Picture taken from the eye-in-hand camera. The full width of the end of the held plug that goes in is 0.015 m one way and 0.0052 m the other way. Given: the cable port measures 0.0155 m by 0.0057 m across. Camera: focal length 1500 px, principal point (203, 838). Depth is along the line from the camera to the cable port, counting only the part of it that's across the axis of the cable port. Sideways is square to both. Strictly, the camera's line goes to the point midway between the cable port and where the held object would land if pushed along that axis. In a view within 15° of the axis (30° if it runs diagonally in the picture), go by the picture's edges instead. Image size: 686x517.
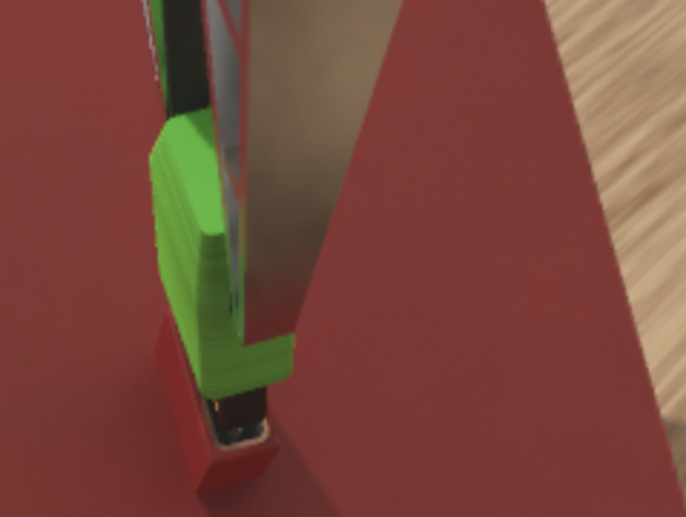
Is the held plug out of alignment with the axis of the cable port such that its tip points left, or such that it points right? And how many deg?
right, 14°

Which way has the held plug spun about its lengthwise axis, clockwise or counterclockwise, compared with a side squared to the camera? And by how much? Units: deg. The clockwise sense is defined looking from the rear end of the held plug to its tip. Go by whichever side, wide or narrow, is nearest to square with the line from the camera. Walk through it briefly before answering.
Across its tip, its midline runs from (204, 378) to (248, 366)
Square to the camera, that would run from (203, 373) to (249, 371)
So it's rolled about 16° counterclockwise
=> counterclockwise, 16°

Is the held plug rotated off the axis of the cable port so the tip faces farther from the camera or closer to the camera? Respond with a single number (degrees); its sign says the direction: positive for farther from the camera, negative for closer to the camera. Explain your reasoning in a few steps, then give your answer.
Tip at (226, 372)
20 mm back along its center line: (223, 258)
If it were straight, that would be at (256, 306)
The difference has a component of 31.8 px farther from the camera
At about 9.56 px/mm, that's 31.8 / 9.56 = 3.3 mm
Its rear end leans asin(3.3 / 20) = 9° that way, so its tip points closer to the camera
=> -9
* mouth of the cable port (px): (224, 377)
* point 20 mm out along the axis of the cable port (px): (253, 313)
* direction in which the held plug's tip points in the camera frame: [0.03, 0.28, 0.96]
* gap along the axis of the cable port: 3.7 mm
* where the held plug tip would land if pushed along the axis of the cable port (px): (221, 383)
